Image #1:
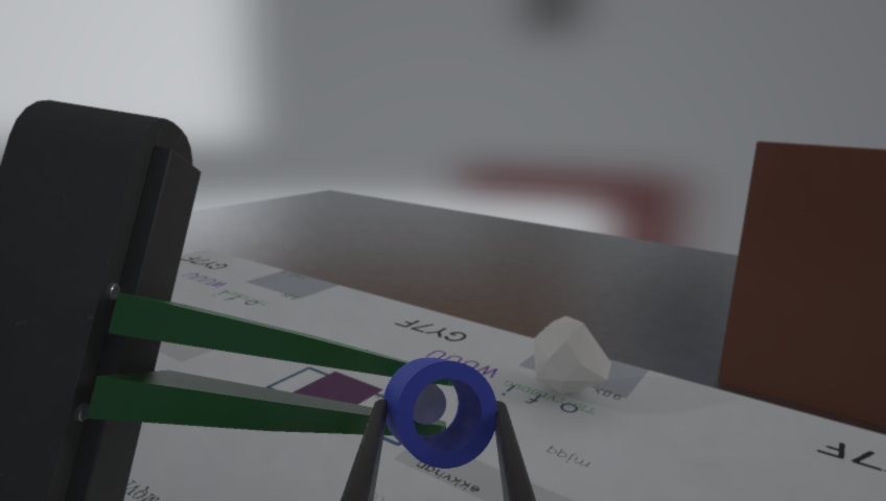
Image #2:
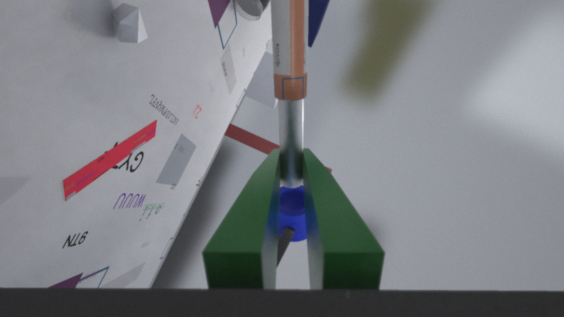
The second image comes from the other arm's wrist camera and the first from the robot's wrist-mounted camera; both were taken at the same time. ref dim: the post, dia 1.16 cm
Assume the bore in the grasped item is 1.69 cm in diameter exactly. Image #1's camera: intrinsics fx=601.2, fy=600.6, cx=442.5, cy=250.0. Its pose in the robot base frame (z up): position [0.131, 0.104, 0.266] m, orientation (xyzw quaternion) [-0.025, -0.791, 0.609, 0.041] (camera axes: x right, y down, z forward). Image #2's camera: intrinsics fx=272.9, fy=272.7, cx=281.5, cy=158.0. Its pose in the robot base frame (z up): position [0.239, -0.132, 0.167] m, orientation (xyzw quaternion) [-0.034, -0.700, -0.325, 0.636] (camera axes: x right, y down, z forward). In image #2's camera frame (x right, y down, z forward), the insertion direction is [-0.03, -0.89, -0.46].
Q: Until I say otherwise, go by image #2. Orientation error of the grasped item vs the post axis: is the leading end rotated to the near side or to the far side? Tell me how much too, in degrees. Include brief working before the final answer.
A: Leading end at (293, 198)
20 mm back along its center line: (294, 223)
If it were straight, that would be at (293, 227)
The difference has a component of 3.6 px to the far side
At about 1.16 px/mm, that's 3.6 / 1.16 = 3.1 mm
Its rear end leans asin(3.1 / 20) = 9° that way, so its leading end points to the near side
Answer: 9 degrees to the near side
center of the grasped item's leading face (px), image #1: (428, 403)
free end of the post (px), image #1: (426, 403)
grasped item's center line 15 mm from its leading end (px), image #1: (441, 410)
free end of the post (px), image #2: (291, 181)
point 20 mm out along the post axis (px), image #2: (292, 211)
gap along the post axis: 10.7 mm
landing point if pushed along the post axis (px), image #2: (293, 182)
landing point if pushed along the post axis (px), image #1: (425, 399)

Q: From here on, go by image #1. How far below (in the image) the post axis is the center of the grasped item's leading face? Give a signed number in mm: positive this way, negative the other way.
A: -1.0

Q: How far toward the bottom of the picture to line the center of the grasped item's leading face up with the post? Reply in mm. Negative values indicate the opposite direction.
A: 1.0
